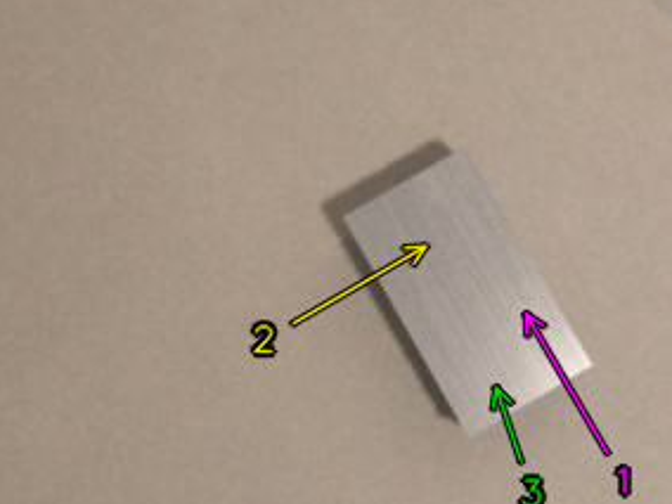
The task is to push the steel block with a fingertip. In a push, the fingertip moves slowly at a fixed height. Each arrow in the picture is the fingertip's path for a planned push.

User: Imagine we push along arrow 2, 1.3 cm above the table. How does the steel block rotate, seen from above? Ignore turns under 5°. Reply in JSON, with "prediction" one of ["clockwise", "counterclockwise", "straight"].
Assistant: {"prediction": "clockwise"}
